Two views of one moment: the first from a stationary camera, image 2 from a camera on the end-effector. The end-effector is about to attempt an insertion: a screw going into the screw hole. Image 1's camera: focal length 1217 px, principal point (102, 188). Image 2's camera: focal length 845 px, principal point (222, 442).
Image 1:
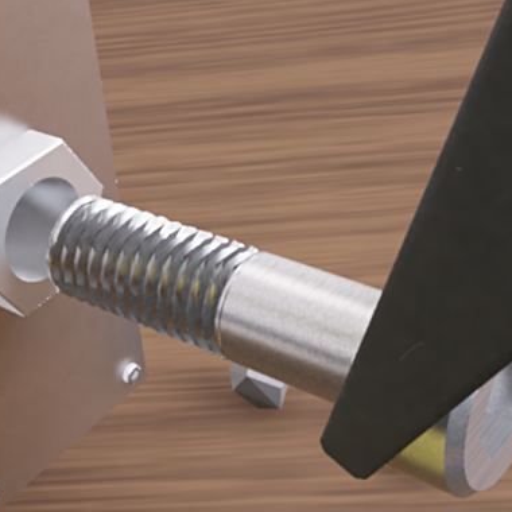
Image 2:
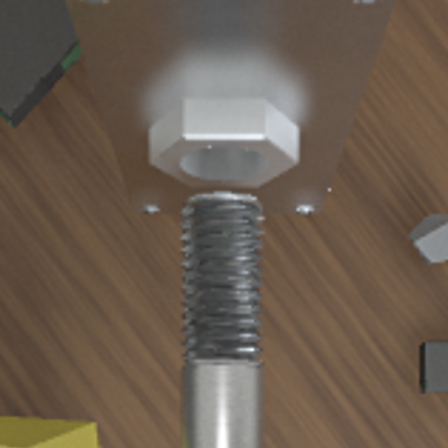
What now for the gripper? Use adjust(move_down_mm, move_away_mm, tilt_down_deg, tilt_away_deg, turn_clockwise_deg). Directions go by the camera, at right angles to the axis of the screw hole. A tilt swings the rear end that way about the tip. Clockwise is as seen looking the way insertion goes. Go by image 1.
adjust(-0.2, 0.4, 0, 0, 0)
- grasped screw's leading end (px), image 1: (80, 244)
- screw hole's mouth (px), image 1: (44, 229)
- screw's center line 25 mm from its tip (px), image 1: (184, 282)
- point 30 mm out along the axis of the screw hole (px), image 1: (164, 274)
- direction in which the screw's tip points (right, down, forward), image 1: [-0.74, -0.24, 0.62]
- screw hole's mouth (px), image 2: (224, 164)
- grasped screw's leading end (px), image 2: (222, 205)
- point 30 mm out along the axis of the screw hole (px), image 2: (224, 287)
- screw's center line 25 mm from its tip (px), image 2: (222, 308)
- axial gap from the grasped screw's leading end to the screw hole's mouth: 10.0 mm
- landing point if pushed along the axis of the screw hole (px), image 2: (222, 164)
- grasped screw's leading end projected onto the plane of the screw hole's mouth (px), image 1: (42, 230)
